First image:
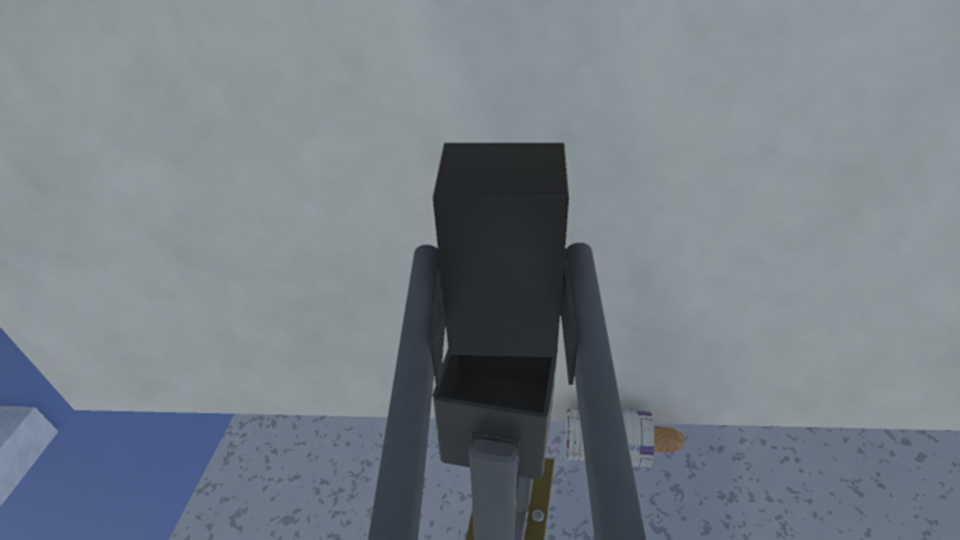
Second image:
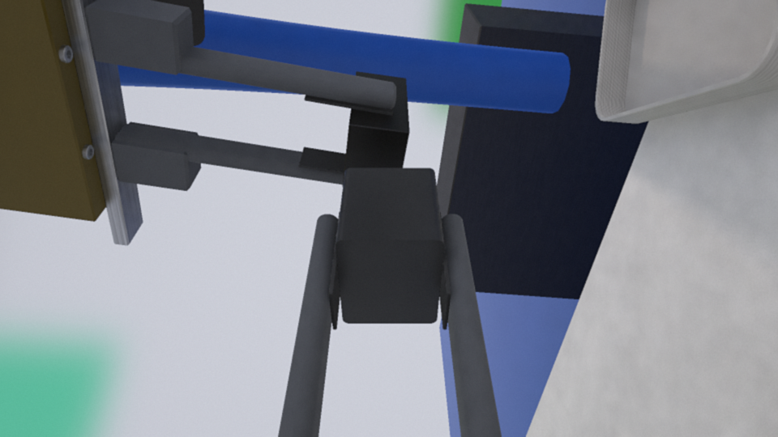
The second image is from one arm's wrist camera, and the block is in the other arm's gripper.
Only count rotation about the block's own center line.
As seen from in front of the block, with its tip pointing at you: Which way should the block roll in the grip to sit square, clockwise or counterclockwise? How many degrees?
Clockwise, 2°
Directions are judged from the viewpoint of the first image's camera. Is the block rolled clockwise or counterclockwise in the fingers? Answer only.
Clockwise
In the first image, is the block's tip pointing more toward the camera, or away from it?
Away
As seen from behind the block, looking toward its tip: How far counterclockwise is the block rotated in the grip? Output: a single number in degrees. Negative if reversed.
-2
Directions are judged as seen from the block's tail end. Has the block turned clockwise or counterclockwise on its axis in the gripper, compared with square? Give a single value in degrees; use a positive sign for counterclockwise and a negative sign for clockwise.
-2
